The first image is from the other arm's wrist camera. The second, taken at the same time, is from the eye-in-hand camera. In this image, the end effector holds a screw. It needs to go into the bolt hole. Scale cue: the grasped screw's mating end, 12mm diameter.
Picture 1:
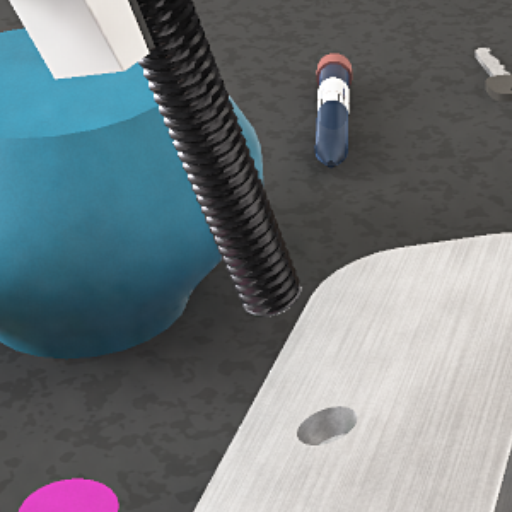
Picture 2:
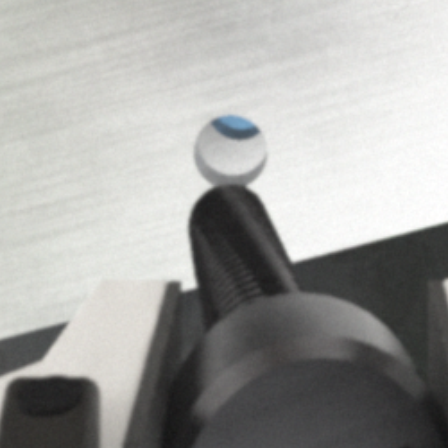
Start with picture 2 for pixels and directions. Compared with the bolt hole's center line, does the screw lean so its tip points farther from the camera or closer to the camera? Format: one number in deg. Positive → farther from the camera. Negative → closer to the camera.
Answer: 9.2

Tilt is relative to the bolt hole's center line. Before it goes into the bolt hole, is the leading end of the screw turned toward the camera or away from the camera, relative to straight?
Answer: away

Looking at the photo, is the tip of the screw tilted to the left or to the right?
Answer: To the left.

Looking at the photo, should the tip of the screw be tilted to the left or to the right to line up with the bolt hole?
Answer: To the right.
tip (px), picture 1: (272, 297)
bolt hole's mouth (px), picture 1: (327, 425)
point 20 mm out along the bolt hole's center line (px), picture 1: (295, 344)
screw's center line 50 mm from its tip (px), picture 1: (179, 67)
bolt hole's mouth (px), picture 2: (230, 152)
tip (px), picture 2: (227, 223)
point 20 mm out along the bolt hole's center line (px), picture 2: (221, 195)
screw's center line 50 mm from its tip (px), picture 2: (268, 353)
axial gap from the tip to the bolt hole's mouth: 32.0 mm
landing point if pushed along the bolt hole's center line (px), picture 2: (240, 149)
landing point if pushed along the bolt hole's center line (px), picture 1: (324, 430)
